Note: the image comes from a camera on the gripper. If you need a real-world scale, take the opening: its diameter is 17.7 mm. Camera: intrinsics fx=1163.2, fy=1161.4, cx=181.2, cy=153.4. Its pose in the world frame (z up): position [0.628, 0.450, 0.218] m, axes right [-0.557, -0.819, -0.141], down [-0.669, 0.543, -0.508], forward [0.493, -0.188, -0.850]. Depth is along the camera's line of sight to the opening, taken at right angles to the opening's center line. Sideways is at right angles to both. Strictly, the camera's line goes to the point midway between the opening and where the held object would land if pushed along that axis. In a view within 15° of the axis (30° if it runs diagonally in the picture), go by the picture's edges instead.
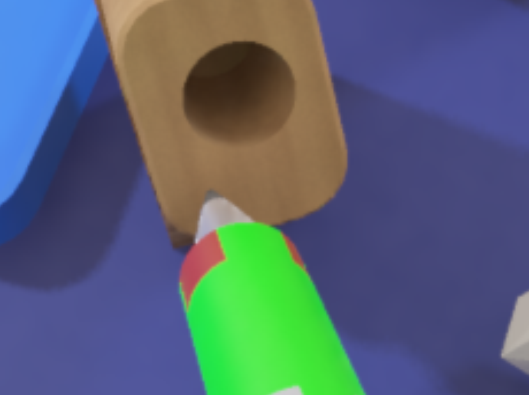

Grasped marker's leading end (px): (211, 194)
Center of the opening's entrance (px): (239, 95)
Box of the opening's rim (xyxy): [182, 41, 295, 148]
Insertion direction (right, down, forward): [-0.13, -0.40, 0.91]
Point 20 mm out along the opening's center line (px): (265, 147)
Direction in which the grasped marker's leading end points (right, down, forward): [-0.13, -0.40, 0.91]
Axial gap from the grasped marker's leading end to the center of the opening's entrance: 1.1 mm
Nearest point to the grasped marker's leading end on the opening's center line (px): (240, 98)
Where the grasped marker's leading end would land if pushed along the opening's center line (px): (209, 191)
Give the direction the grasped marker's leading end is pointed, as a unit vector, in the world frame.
[0.79, -0.28, -0.55]
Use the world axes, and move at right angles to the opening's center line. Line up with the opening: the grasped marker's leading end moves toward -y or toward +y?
-y
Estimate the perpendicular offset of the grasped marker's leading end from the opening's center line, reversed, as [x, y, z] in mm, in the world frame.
[4.6, -10.5, 11.9]
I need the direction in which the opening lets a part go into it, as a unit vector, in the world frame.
[0.79, -0.28, -0.55]
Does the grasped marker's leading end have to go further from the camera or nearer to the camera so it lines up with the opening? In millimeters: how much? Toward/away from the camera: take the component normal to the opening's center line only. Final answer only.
Nearer, 13.1 mm
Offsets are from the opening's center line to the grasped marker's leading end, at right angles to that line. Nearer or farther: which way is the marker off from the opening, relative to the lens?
Farther
